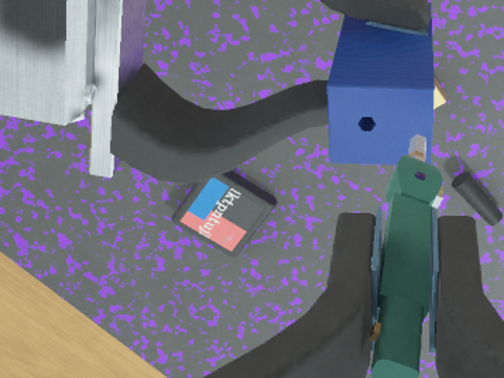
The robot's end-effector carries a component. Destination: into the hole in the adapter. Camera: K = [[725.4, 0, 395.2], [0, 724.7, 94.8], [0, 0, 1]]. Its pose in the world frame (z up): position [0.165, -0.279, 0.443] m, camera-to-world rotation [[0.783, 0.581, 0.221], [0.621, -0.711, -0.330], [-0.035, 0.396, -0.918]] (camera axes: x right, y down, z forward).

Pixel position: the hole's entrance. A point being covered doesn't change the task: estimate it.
(366, 124)
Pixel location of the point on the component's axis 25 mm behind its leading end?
(410, 220)
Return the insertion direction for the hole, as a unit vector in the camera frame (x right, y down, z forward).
[0.03, -0.46, 0.89]
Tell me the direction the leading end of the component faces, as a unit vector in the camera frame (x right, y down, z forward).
[0.08, -0.48, 0.87]
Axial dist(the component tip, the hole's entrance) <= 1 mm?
no
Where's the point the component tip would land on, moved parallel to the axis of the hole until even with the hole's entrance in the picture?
(418, 117)
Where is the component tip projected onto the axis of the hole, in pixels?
(363, 147)
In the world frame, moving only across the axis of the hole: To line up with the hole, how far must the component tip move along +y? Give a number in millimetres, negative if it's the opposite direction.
-8.1
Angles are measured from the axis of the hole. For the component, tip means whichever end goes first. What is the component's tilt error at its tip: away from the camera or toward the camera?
The tip is off by 2° toward the camera.
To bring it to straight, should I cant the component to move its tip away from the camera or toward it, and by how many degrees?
Tip away from the camera, 2°
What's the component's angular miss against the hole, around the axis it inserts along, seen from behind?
20 degrees clockwise
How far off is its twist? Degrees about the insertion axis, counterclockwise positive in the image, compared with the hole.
-20
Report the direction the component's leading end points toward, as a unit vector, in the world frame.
[-0.02, 0.10, -0.99]
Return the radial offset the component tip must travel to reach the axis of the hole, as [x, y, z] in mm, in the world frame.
[-7.5, -8.1, -0.1]
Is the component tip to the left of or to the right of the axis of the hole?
right
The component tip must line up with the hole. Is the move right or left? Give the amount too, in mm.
left, 10.8 mm
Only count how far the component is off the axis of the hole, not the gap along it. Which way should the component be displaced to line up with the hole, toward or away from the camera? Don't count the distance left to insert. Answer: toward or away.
away
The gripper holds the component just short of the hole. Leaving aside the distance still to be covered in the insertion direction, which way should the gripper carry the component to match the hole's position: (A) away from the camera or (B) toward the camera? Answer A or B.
A
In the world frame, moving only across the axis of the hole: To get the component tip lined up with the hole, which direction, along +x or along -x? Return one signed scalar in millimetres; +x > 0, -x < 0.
-7.5
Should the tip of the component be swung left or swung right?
It should be swung left.
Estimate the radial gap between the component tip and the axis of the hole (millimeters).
11.1 mm
